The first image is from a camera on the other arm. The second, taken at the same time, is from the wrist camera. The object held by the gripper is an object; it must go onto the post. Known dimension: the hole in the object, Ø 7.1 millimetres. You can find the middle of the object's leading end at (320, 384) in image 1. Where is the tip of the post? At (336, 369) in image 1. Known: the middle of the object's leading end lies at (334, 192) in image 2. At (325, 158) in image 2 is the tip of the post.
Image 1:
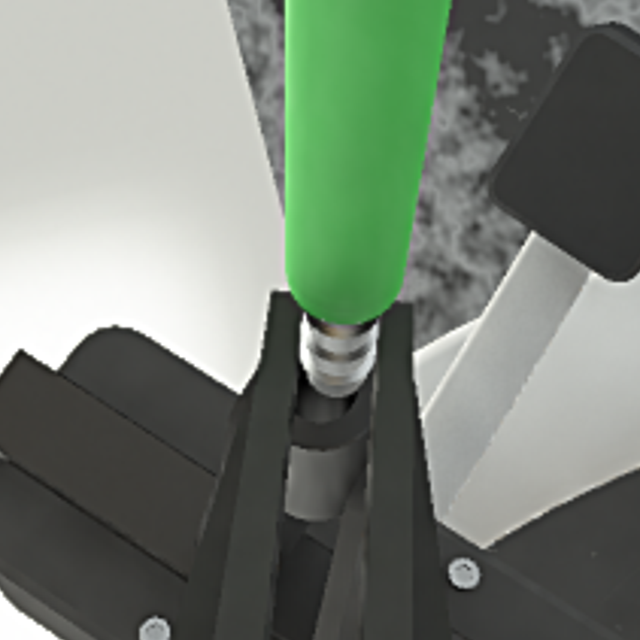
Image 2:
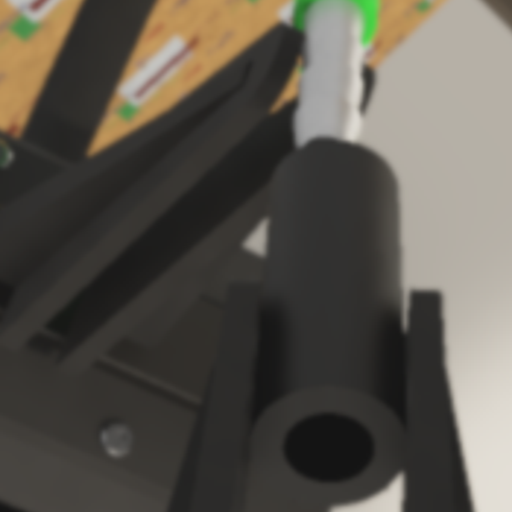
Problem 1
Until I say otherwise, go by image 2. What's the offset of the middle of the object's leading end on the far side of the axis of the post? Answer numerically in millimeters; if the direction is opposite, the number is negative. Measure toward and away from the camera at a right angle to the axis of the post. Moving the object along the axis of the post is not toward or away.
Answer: +0.9
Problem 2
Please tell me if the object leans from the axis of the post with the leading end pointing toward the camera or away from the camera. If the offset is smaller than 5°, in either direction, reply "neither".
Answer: neither
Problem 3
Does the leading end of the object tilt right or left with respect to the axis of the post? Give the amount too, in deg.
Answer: Left, 1°
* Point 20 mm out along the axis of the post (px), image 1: (331, 429)
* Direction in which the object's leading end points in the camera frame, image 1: [0.01, -0.38, -0.93]
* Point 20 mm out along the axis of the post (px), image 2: (315, 291)
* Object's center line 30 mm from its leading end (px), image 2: (329, 402)
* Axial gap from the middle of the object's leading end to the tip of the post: 4.2 mm
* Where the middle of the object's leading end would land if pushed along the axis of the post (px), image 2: (336, 166)
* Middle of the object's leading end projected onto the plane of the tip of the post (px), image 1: (320, 370)
